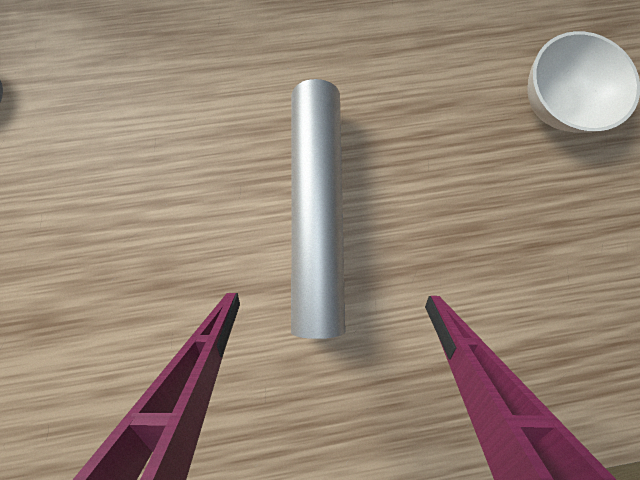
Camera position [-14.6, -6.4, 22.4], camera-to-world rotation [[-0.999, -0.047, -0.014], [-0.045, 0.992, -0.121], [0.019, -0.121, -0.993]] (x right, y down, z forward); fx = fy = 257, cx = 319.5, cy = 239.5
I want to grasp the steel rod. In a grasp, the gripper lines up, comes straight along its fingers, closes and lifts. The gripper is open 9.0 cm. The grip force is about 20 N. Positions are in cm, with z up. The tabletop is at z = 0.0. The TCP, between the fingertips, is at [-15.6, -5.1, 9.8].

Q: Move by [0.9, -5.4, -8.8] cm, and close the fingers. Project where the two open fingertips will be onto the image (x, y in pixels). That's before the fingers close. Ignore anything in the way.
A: [264, 222] and [370, 224]

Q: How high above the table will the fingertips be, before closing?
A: 1.0 cm

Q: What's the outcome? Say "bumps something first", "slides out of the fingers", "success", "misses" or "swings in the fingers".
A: swings in the fingers

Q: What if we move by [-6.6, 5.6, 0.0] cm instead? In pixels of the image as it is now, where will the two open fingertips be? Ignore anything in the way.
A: [374, 430] and [569, 431]

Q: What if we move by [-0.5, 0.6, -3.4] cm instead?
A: [263, 302] and [411, 304]
